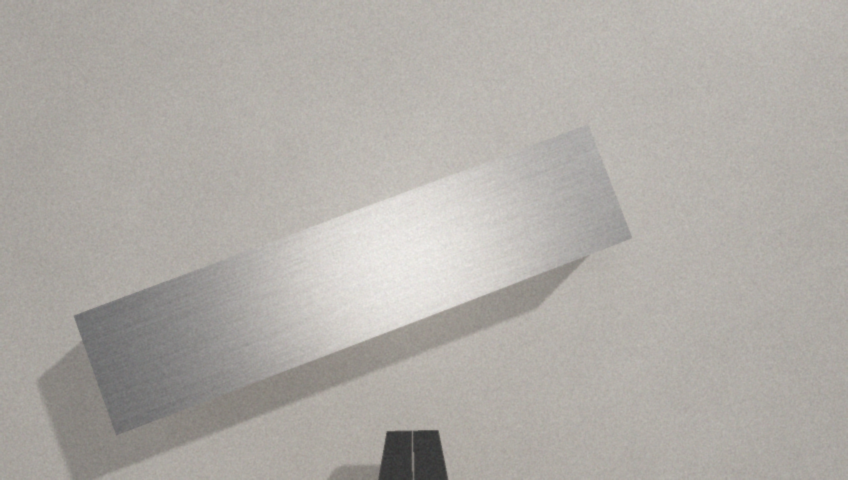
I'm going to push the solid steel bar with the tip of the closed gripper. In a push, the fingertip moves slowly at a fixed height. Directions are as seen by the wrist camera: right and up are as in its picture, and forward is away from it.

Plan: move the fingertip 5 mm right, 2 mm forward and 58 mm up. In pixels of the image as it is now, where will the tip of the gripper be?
[430, 227]

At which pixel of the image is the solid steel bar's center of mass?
[361, 275]

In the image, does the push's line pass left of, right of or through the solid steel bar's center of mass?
Right of it

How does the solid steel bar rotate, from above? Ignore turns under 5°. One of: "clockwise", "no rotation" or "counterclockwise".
counterclockwise
